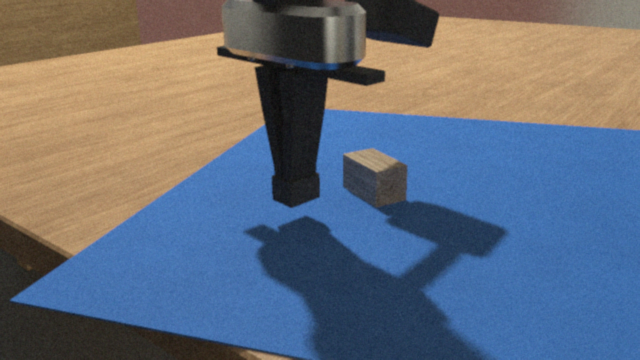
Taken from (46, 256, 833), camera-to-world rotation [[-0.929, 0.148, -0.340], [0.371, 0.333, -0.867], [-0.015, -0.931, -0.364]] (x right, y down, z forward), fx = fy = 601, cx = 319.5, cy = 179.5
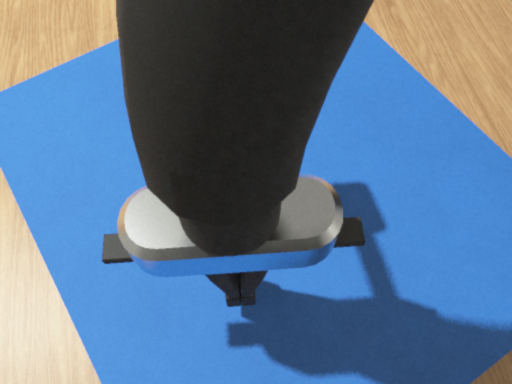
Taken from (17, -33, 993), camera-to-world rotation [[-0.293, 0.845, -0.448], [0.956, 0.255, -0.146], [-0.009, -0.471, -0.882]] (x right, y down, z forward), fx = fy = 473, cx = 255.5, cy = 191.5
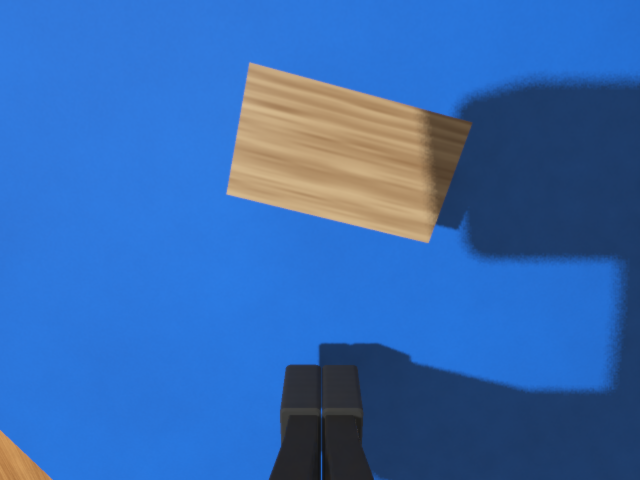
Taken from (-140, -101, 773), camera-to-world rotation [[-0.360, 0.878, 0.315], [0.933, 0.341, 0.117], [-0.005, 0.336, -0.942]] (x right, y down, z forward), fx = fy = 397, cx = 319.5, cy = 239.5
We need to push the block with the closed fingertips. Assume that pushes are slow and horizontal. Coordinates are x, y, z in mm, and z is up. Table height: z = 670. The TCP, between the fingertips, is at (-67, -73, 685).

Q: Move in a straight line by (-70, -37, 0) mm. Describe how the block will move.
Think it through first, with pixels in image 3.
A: The push goes from (321, 400) to (277, 97).
In image 3, it goes mostly up.
The center of mass is at (342, 151).
The push's line passes left of the center of mass.
Pushing up, left of the center of mass, turns it clockwise.
Answer: It slides, and turns clockwise by about 50° (seen from above).

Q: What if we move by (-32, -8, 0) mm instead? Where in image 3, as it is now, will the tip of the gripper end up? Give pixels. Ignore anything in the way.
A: (337, 295)
